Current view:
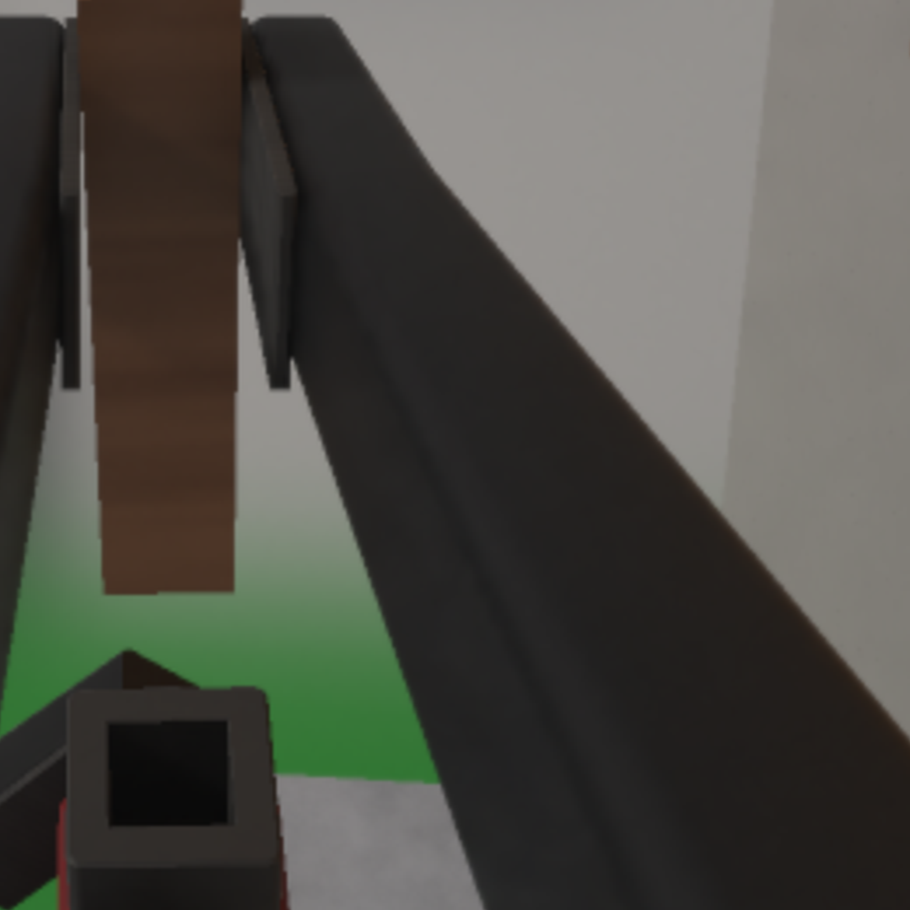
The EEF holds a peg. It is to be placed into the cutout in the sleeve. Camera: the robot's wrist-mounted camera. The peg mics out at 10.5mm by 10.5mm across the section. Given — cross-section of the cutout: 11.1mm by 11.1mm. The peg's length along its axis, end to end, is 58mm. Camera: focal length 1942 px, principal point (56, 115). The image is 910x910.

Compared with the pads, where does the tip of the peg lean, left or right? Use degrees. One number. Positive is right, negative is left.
2
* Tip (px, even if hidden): (166, 550)
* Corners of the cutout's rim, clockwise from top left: (108, 721), (227, 719), (235, 823), (110, 825)
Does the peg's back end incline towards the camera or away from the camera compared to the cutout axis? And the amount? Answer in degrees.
0 degrees
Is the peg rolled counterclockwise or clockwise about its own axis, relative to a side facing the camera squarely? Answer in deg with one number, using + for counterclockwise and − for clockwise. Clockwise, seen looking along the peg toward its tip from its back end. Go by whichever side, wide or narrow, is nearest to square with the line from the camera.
1
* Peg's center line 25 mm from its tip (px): (162, 322)
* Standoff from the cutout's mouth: 29.3 mm
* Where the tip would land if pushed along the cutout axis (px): (170, 770)
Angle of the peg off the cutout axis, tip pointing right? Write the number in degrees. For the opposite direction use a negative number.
0
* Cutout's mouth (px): (170, 771)
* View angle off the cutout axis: 36 degrees
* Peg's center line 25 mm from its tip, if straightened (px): (162, 321)
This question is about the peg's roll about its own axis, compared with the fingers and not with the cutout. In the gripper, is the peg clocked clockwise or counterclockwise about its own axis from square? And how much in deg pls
0 degrees
